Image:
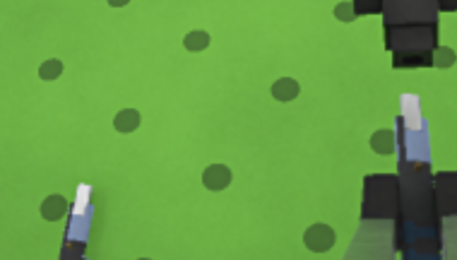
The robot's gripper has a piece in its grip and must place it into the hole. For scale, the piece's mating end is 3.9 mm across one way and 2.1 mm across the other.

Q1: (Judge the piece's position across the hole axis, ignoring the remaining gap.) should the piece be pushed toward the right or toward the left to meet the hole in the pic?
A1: toward the right
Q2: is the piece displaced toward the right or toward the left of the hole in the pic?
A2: toward the left
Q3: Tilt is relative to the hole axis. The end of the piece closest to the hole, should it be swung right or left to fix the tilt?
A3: It should be swung right.
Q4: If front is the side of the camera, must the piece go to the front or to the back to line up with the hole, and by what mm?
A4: To the back, 2.6 mm.
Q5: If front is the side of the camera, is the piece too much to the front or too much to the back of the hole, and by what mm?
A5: Too much to the front, 2.6 mm.
